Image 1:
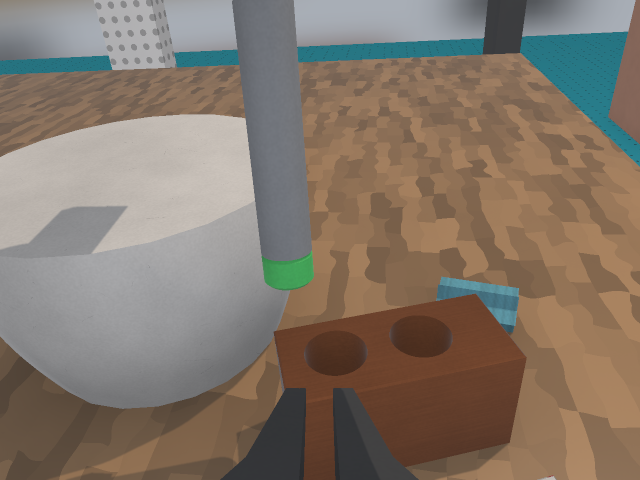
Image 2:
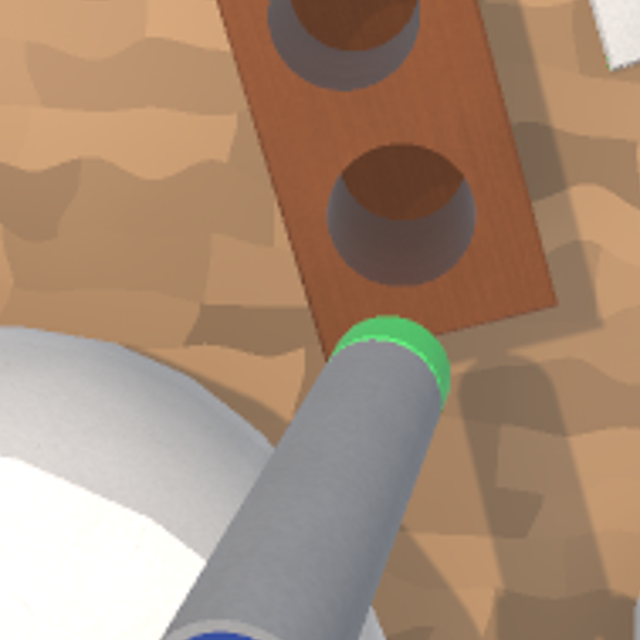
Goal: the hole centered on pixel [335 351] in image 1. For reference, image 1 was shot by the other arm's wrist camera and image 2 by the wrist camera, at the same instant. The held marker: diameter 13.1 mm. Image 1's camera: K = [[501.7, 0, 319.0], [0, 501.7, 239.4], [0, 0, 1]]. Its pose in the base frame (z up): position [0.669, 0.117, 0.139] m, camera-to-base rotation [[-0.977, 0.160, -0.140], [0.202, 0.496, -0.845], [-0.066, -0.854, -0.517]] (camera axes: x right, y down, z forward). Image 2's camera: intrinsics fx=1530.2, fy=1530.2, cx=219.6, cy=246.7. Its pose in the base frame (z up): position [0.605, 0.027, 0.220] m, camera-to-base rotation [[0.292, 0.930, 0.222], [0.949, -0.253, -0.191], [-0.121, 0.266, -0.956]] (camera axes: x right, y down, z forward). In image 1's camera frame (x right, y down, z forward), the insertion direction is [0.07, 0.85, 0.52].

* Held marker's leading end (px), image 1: (289, 280)
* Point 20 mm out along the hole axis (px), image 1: (332, 296)
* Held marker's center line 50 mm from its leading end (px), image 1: (270, 82)
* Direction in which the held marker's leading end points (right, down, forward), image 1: [0.06, 0.92, 0.38]
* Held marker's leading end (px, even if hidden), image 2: (392, 370)
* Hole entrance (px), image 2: (400, 216)
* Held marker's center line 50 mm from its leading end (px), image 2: (288, 587)
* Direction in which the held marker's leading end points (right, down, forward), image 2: [0.27, -0.27, 0.92]
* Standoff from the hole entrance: 25 mm
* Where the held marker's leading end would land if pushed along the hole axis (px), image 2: (395, 301)
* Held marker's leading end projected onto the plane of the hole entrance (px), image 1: (297, 350)

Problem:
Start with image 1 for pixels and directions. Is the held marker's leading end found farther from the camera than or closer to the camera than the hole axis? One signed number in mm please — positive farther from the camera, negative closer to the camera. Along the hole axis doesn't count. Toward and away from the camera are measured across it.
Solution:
2

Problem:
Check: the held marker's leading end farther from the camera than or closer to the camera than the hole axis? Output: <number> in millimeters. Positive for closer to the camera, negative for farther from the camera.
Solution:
-2

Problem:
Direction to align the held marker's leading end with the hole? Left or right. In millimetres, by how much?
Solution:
Right, 11 mm

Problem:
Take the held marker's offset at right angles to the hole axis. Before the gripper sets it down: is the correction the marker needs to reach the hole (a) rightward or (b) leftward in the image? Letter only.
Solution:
a

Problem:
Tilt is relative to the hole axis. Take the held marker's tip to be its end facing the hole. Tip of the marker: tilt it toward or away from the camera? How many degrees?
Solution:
Away, 9°

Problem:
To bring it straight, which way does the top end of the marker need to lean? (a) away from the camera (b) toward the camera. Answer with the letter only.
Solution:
b
